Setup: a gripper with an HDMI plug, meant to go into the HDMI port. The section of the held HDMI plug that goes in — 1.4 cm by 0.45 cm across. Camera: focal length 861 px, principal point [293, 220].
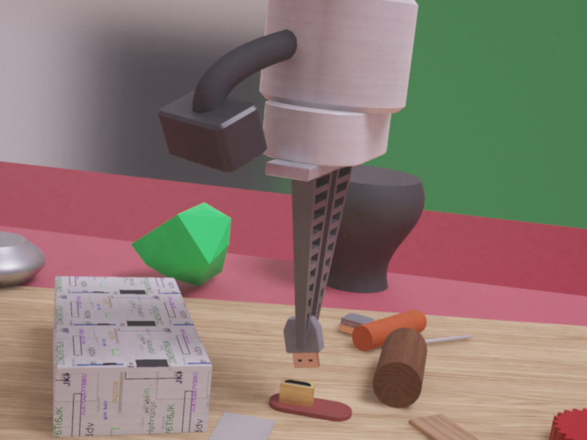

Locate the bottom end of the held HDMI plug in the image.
[307, 366]

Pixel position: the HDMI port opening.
[298, 382]

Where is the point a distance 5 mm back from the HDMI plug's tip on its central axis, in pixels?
[306, 357]

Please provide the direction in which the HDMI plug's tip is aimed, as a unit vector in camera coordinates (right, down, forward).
[0.13, 0.98, 0.14]

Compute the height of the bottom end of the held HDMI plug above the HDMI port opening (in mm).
9.6 mm

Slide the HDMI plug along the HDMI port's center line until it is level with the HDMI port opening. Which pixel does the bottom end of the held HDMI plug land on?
[305, 382]

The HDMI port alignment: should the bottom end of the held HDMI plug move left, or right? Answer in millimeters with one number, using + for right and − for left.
-4.2

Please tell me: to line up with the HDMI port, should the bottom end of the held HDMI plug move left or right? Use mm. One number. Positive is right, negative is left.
-4.2

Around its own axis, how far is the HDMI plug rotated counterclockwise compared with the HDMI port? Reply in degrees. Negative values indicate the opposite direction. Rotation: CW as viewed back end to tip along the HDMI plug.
-10
